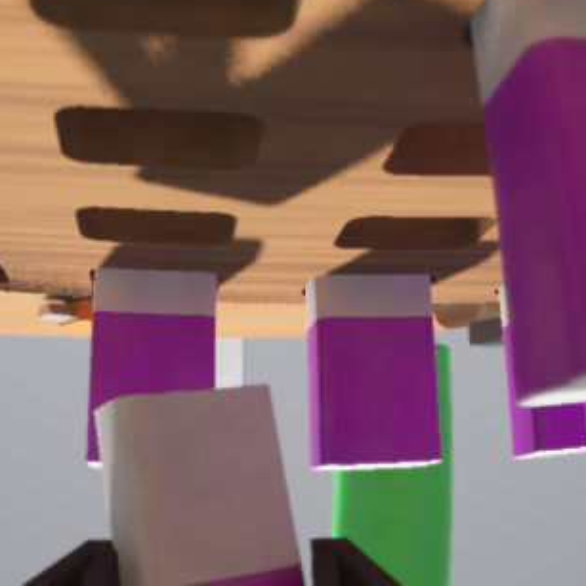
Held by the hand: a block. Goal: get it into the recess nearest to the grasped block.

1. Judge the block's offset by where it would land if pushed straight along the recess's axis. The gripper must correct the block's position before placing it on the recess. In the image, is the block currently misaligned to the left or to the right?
To the right
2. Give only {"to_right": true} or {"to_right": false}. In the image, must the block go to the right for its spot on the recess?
{"to_right": false}
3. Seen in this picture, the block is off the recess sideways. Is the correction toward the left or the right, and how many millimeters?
Toward the left, 3.9 mm
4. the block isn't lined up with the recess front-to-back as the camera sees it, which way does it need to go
back, away from the camera
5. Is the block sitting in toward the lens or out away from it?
in
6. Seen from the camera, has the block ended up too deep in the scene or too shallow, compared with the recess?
Too shallow
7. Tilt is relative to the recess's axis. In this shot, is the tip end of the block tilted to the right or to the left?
It's tilted to the left.
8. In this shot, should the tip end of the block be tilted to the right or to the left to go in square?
It should be tilted to the right.
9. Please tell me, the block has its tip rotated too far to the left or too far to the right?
Too far to the left.
